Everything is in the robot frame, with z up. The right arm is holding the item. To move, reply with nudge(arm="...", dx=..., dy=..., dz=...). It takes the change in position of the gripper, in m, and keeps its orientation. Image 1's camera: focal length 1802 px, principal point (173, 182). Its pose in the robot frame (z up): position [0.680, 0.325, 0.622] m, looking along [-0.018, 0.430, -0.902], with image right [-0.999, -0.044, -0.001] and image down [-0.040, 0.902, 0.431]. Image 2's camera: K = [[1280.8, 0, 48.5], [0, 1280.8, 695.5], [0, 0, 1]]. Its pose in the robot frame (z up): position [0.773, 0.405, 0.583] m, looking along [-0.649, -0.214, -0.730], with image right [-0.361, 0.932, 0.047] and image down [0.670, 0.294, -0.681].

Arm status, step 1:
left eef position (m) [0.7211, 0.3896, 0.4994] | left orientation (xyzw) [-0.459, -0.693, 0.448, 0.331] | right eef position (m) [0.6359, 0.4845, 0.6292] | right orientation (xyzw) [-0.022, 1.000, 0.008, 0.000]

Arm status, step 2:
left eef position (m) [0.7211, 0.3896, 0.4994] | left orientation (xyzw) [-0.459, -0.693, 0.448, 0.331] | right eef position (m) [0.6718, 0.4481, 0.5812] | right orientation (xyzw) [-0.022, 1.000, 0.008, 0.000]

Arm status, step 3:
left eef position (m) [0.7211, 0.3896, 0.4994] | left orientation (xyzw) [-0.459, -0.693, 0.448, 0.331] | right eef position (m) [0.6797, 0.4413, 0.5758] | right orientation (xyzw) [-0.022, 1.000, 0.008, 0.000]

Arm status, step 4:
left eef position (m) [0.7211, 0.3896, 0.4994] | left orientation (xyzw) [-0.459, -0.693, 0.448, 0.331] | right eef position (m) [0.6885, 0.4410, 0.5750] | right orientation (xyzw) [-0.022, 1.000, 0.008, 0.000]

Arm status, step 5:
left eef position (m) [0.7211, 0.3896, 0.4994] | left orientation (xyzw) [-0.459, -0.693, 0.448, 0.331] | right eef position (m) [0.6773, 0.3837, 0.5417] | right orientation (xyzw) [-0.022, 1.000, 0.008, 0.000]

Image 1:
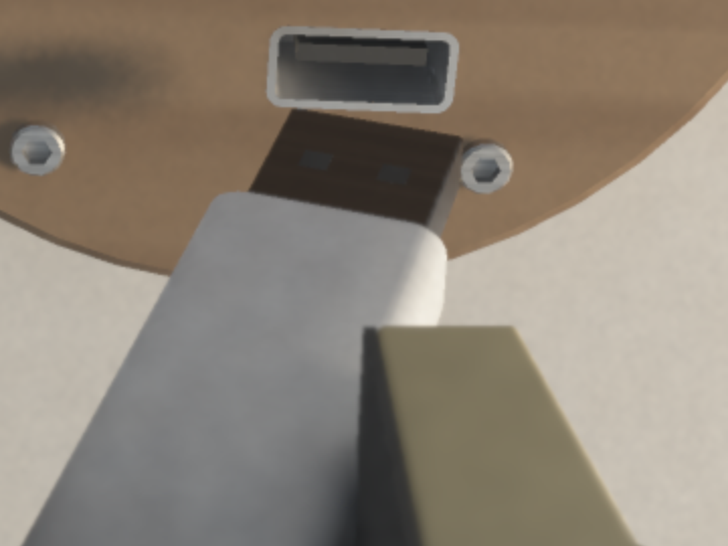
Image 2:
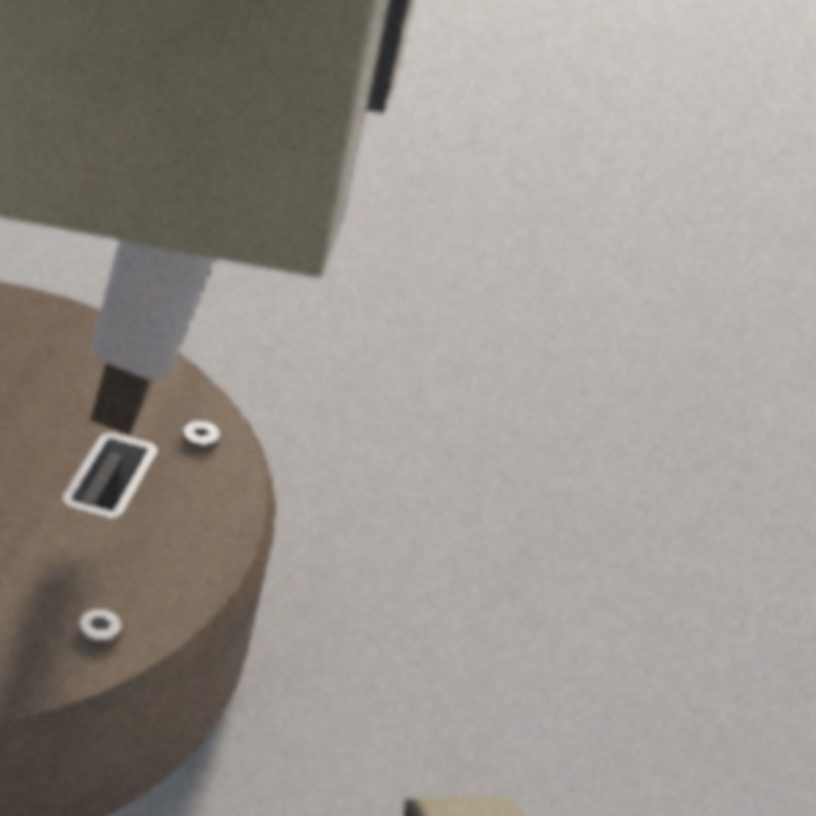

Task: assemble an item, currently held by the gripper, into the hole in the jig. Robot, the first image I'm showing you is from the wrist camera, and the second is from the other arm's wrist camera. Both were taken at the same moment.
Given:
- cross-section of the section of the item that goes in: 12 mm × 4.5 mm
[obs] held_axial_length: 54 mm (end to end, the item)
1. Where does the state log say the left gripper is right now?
[0.7211, 0.3896, 0.4994]
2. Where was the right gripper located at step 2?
[0.6718, 0.4481, 0.5812]
